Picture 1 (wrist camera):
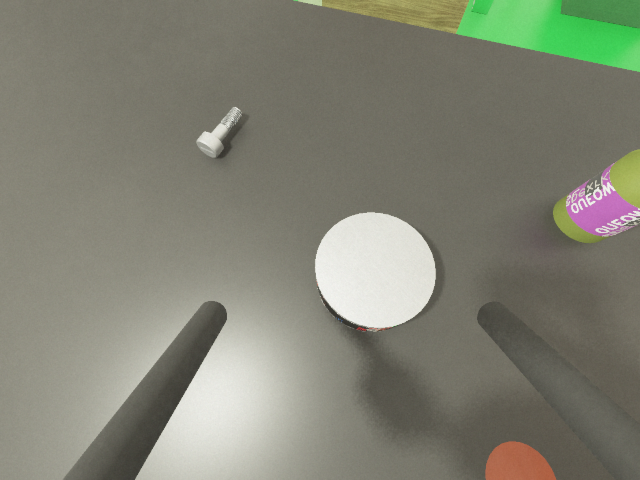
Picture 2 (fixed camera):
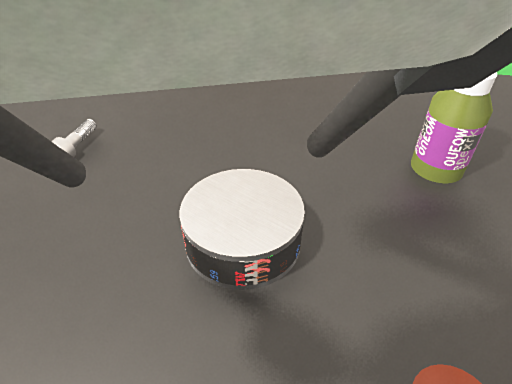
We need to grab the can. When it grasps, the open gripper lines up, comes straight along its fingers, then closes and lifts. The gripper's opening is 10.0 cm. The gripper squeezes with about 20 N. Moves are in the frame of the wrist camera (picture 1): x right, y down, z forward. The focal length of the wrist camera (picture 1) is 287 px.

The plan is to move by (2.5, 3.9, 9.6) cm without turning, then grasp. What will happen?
A finger catches its edge, and pushes it aside.
